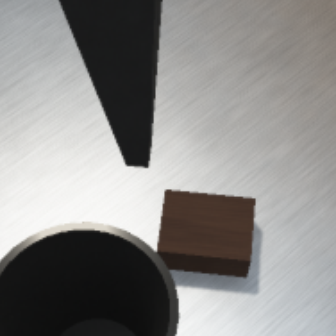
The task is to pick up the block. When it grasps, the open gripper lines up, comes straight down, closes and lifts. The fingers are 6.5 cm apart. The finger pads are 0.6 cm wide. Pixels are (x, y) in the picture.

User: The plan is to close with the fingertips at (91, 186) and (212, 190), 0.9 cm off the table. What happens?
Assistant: The fingers miss it, and close on air.
